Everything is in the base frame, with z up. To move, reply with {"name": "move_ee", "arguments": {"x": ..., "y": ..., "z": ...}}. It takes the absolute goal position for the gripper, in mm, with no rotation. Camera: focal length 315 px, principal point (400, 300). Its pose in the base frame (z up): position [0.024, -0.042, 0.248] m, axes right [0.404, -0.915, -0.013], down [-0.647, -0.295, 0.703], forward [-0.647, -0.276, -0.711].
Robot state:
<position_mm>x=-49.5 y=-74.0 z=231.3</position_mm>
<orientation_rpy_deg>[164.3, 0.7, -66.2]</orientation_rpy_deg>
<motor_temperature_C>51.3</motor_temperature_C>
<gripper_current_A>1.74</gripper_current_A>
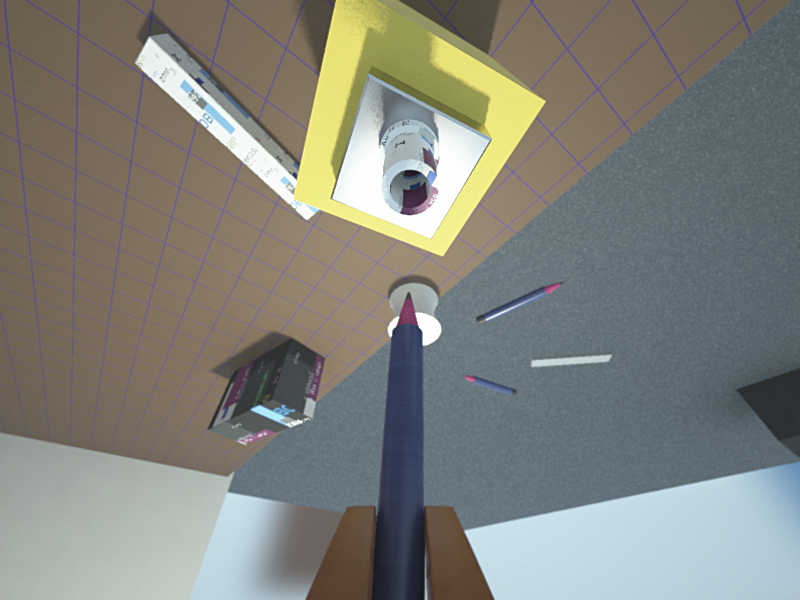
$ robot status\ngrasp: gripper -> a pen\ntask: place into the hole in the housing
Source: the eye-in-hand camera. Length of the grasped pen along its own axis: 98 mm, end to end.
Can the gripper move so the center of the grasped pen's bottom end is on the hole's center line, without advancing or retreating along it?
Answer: {"name": "move_ee", "arguments": {"x": -14.5, "y": -58.1, "z": 231.3}}
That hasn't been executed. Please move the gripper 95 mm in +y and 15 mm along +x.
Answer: {"name": "move_ee", "arguments": {"x": -34.5, "y": 21.0, "z": 231.3}}
